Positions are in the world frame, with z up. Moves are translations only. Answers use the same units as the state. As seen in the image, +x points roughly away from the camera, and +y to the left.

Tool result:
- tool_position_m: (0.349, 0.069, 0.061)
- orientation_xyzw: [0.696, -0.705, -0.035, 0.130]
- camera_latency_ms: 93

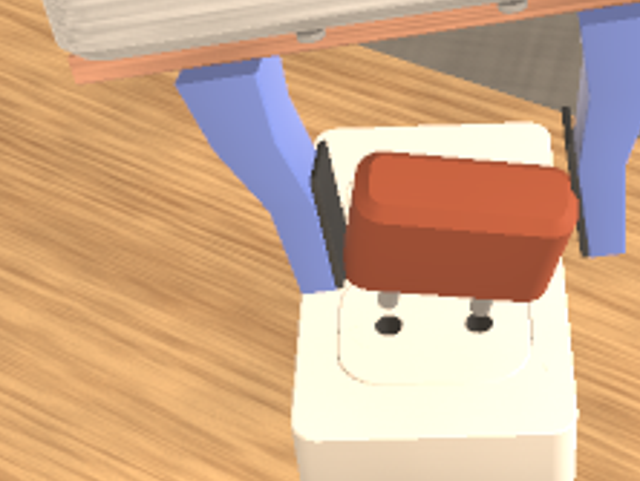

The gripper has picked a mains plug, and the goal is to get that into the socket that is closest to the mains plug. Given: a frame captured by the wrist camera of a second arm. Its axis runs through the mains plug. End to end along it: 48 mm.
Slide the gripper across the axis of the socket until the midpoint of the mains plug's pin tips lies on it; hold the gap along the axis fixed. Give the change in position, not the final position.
(0.004, 0.000, 0.000)
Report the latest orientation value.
[0.696, -0.705, -0.035, 0.130]
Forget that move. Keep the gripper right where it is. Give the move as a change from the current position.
(0.000, 0.000, 0.000)
